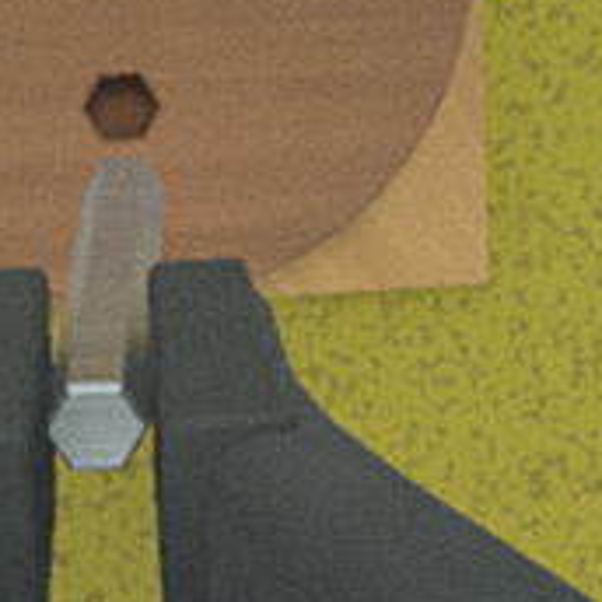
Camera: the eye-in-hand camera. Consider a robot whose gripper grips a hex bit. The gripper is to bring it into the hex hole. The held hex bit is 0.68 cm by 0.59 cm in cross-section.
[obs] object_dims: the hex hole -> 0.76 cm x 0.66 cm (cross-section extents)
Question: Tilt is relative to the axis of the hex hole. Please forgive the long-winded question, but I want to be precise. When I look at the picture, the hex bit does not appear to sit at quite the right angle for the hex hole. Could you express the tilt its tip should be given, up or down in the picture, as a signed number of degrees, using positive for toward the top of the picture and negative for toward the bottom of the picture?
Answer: -7°
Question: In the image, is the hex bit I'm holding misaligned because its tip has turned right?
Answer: Yes
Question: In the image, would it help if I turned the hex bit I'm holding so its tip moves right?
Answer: No
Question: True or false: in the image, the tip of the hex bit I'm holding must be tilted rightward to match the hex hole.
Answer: False
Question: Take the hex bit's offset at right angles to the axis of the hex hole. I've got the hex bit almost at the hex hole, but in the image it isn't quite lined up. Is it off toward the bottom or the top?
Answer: bottom
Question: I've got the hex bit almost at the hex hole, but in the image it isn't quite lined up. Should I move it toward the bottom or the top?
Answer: top
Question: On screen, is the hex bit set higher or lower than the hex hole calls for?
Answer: lower
